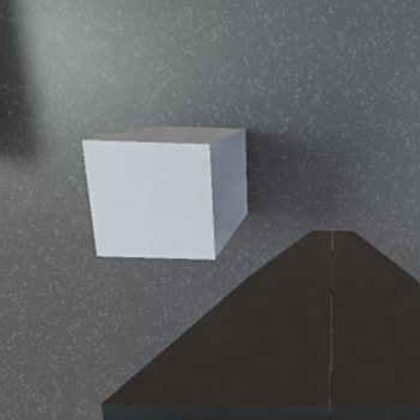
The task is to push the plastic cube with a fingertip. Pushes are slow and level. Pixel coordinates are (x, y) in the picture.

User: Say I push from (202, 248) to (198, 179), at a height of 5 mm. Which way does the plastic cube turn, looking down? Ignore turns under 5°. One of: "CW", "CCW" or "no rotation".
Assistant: no rotation
